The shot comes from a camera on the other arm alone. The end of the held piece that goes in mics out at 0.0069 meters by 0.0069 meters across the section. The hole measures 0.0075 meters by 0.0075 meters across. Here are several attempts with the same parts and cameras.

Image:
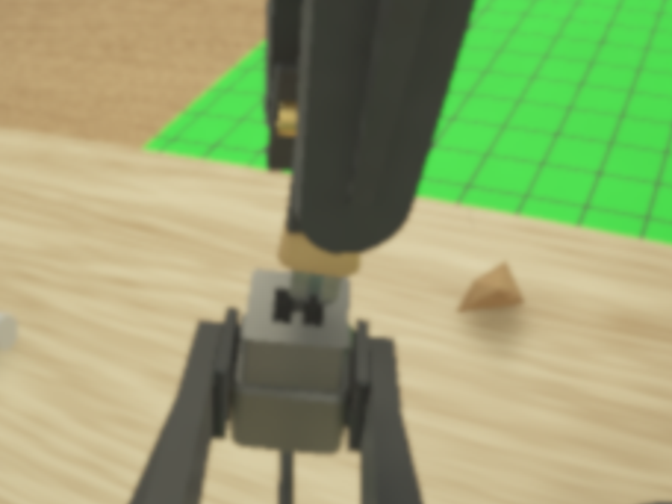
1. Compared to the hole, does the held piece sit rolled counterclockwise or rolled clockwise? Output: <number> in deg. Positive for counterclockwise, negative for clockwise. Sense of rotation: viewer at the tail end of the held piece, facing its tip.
-2
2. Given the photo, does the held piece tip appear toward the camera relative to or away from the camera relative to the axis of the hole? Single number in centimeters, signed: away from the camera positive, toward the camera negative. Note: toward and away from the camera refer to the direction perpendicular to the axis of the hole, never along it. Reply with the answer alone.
0.10
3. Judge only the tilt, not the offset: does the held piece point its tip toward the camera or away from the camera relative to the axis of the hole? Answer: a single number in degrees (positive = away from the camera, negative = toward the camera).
0

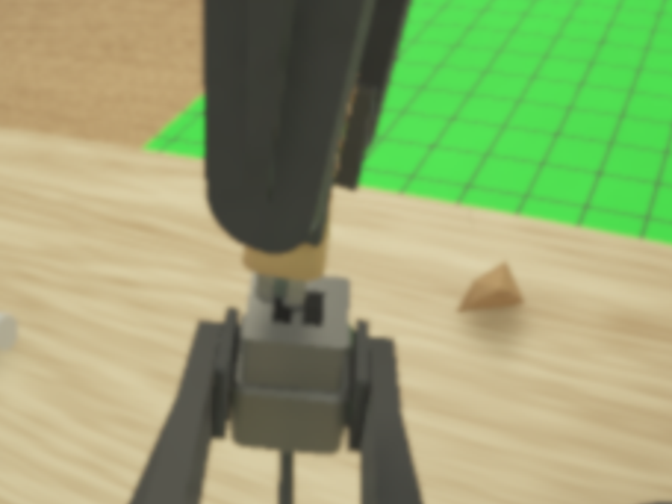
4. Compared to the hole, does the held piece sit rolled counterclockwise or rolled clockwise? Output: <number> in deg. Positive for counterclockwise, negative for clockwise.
-3
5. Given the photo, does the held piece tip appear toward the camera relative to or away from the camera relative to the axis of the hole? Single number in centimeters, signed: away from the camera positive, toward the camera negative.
0.03
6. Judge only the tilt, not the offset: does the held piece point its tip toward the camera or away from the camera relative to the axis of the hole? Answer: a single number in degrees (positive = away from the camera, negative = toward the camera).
1

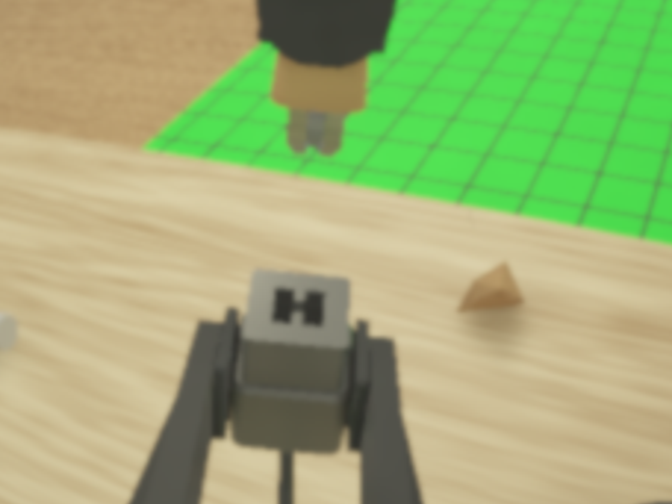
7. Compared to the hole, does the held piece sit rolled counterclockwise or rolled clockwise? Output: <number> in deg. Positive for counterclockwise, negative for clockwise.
0
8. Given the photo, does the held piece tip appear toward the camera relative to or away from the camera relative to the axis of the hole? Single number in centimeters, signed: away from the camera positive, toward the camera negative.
0.00
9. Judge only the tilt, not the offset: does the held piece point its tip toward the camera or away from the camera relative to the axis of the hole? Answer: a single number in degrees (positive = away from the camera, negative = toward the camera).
0

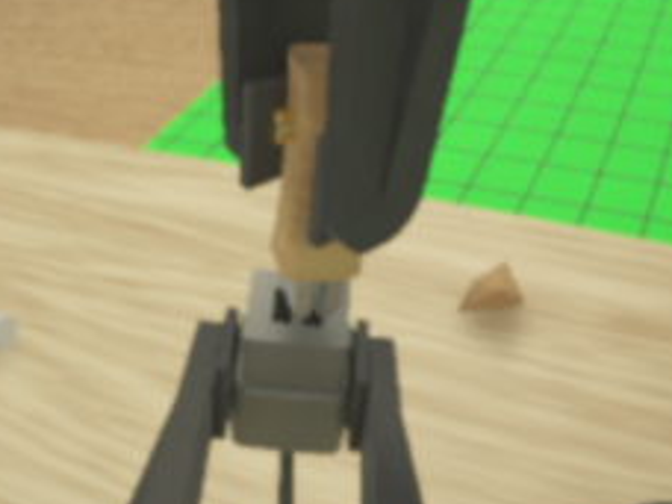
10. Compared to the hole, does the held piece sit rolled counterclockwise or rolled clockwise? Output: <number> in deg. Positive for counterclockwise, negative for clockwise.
17
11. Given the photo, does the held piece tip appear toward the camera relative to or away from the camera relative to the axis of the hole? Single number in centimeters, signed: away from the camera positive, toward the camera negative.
-0.19
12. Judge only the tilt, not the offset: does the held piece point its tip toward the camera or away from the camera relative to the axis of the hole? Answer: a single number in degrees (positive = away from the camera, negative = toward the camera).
-8

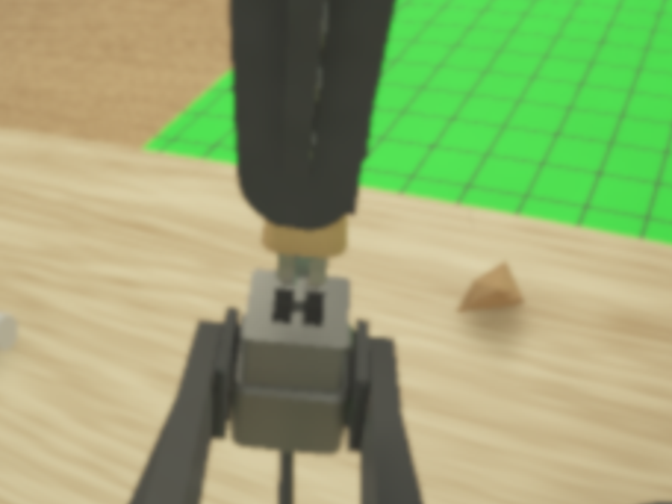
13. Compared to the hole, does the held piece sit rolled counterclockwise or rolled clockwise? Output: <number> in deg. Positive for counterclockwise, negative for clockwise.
0
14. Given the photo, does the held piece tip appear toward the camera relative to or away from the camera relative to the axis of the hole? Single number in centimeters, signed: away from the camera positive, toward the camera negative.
0.00
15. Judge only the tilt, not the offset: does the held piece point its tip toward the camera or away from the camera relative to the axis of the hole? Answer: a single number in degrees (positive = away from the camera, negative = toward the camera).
0

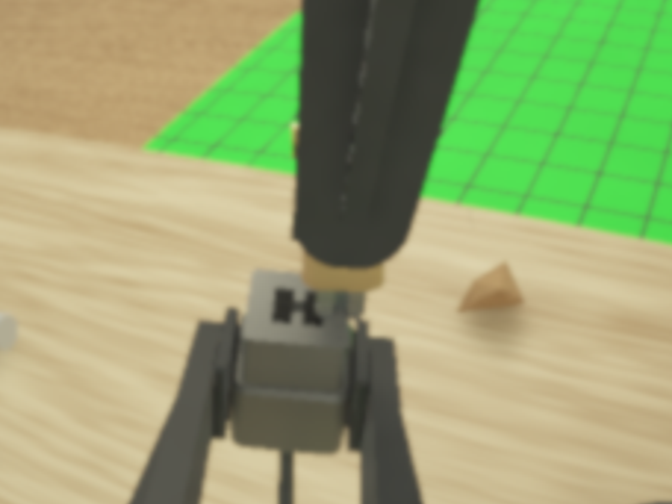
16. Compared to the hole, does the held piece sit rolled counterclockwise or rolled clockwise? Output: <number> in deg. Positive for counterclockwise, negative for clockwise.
2
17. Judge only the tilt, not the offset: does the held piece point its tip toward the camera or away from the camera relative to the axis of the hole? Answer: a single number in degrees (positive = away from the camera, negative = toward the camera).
0

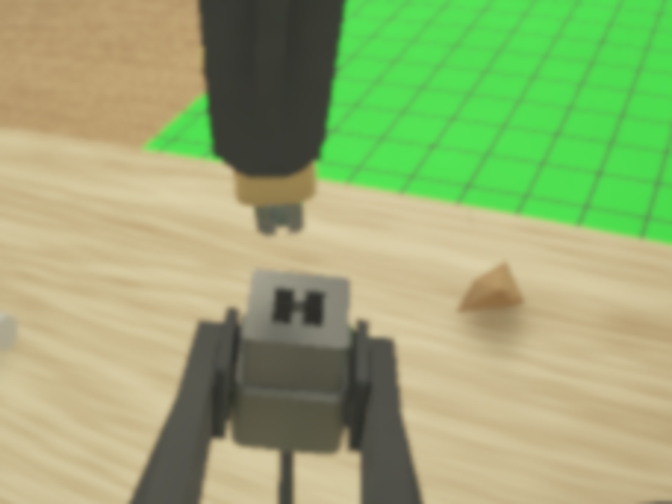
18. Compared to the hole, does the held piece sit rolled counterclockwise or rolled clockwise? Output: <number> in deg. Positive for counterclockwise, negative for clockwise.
5
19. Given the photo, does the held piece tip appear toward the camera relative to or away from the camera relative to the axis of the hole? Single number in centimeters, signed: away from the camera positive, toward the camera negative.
0.82
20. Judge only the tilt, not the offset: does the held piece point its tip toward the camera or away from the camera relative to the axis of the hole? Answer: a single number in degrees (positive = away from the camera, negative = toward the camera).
2

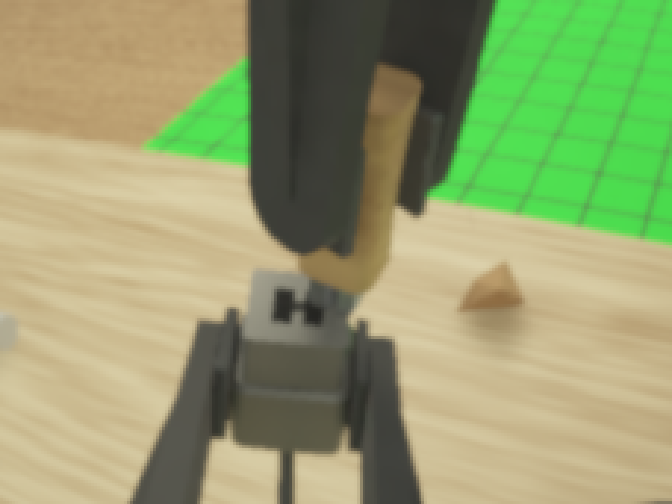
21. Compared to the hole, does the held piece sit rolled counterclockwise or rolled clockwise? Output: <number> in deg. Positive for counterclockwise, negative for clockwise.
-22
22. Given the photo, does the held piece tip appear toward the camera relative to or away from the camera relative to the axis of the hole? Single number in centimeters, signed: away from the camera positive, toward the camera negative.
0.17
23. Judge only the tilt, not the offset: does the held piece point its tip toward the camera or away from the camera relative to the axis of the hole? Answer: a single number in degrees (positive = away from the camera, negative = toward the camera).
2
